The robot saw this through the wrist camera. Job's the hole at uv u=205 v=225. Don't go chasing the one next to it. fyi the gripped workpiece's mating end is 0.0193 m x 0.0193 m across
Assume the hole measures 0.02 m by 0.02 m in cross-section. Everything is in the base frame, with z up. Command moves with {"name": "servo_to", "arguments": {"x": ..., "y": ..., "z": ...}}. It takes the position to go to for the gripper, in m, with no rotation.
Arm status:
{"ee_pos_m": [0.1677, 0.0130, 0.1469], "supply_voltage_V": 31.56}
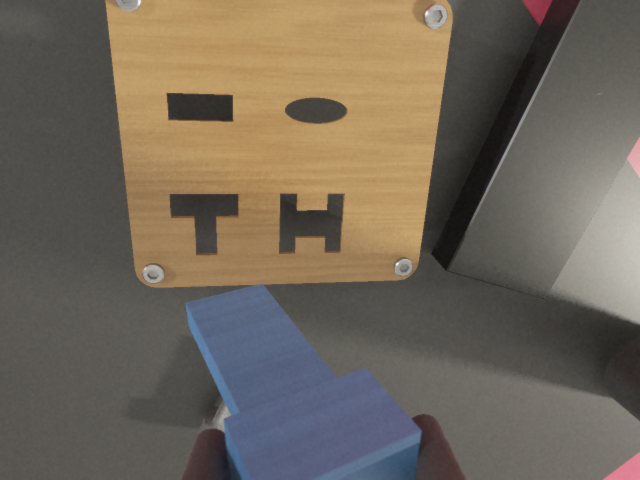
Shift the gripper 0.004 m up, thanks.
{"name": "servo_to", "arguments": {"x": 0.1677, "y": 0.0130, "z": 0.1509}}

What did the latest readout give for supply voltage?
31.56 V
